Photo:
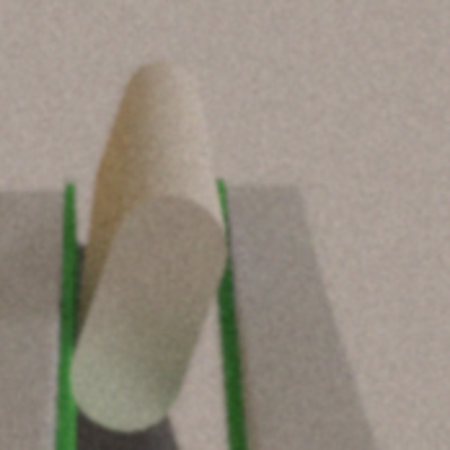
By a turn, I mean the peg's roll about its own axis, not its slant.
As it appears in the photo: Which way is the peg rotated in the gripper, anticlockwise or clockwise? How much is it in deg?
20° clockwise
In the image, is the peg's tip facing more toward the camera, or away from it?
Away
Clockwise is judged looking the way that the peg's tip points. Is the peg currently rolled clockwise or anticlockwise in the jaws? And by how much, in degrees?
20° clockwise
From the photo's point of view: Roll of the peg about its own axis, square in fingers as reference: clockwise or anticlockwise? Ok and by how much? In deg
20° clockwise
